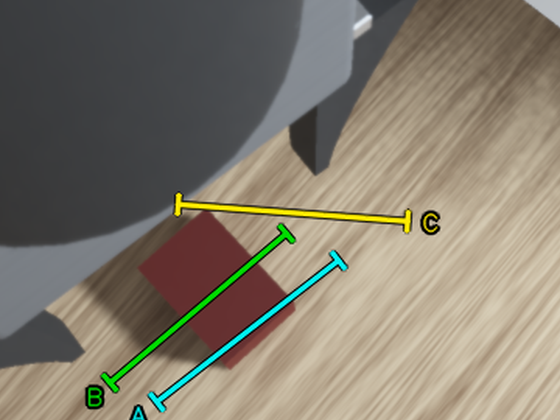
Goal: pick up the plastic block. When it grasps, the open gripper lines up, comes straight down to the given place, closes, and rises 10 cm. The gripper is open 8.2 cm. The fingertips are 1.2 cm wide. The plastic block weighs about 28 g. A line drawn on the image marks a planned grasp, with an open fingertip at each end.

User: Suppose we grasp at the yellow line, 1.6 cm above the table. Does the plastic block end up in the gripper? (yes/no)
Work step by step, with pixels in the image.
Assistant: Open fingertips: [178, 204] and [407, 221]
Way in: clear.
The fingers overlap it by 0.5 cm from their tips.
They only catch its edge, so the first finger pushes it aside.
Answer: no
